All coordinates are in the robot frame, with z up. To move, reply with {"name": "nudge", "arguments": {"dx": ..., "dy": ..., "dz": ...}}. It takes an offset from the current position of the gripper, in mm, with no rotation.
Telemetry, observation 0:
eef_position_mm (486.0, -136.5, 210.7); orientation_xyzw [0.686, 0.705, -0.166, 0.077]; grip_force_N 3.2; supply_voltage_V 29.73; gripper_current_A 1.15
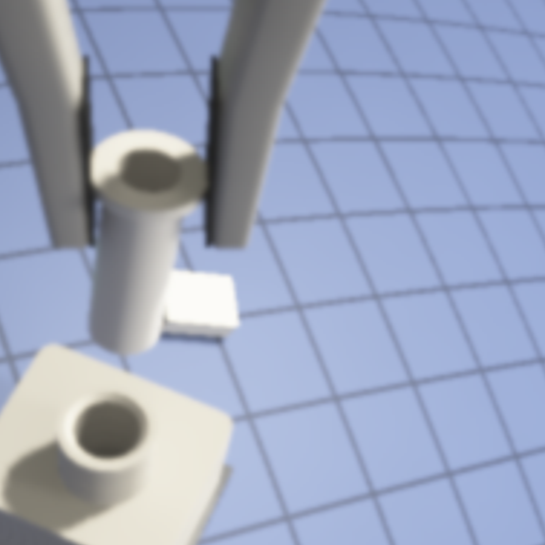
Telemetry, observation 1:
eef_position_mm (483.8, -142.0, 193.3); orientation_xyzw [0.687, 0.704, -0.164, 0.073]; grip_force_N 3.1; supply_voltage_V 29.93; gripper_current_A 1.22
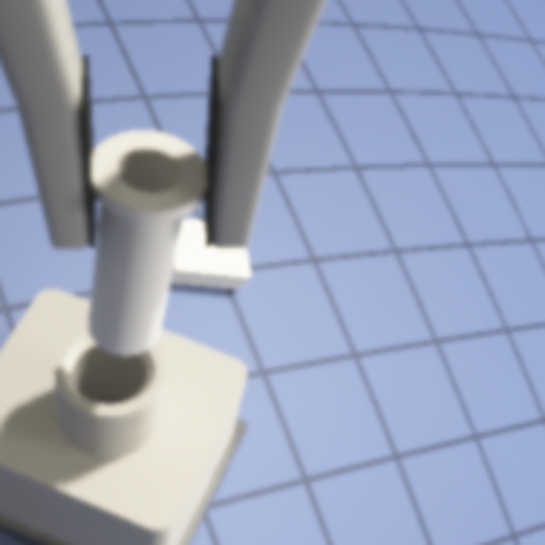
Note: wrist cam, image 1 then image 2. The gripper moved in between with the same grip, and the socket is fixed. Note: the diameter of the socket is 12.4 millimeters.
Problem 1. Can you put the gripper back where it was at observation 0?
{"name": "nudge", "arguments": {"dx": 2.2, "dy": 5.5, "dz": 17.4}}

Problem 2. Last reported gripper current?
1.22 A
